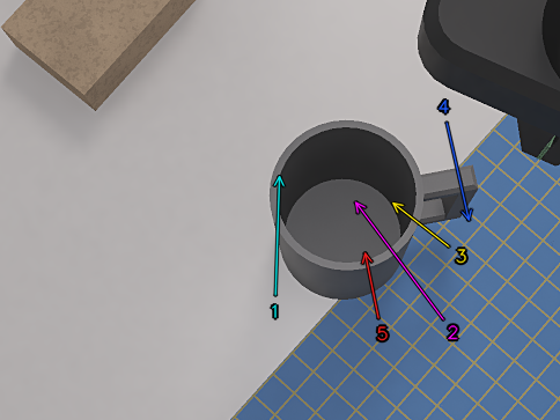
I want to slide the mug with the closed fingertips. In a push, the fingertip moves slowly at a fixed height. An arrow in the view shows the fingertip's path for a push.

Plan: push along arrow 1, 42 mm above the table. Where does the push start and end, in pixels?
From [275, 295] to [279, 176]

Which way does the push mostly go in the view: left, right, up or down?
up

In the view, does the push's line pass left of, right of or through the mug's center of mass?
Left of it

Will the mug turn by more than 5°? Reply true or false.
true
